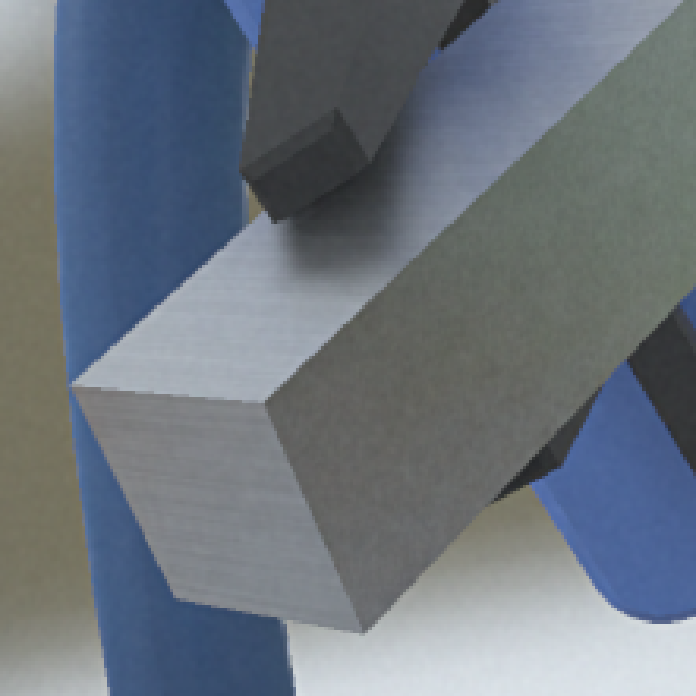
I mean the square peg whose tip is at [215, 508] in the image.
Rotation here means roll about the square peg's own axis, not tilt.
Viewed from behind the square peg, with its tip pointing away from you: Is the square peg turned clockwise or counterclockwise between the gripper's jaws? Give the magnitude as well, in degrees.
16° counterclockwise
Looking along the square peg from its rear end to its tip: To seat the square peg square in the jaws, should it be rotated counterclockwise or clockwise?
clockwise
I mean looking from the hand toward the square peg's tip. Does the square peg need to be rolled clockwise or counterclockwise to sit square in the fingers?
clockwise
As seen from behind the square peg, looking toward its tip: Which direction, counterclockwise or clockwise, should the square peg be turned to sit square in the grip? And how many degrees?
16° clockwise
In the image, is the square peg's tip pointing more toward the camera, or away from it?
toward
